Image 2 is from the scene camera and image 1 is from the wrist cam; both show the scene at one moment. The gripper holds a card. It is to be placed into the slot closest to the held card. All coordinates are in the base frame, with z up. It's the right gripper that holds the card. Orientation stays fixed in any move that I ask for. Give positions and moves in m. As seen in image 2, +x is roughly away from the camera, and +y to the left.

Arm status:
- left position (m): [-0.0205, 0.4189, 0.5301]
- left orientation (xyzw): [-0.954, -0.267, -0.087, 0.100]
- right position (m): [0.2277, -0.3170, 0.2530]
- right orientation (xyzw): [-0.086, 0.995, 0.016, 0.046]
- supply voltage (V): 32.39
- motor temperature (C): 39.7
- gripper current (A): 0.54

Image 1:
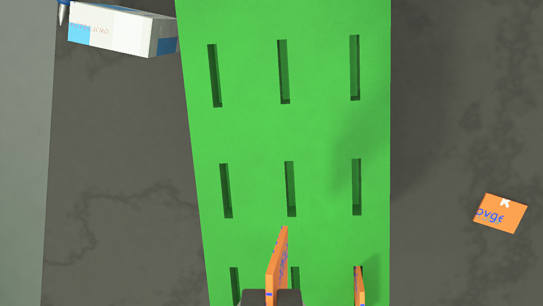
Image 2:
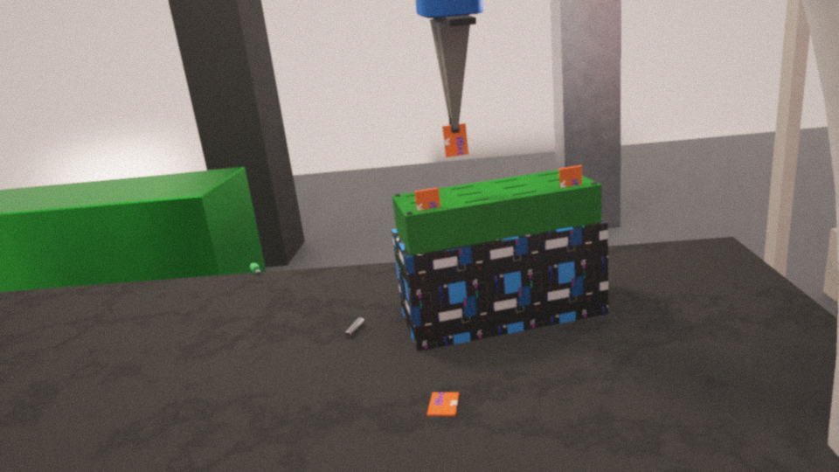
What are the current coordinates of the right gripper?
[0.2277, -0.3170, 0.2530]
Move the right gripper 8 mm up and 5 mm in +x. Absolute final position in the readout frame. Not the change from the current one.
[0.2327, -0.3170, 0.2610]
